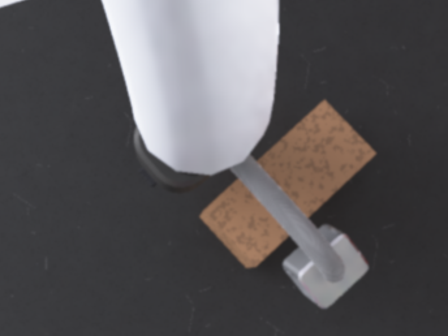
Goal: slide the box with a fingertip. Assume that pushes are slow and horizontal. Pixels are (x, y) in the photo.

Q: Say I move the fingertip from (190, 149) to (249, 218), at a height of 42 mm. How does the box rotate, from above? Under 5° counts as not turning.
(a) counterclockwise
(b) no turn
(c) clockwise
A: a
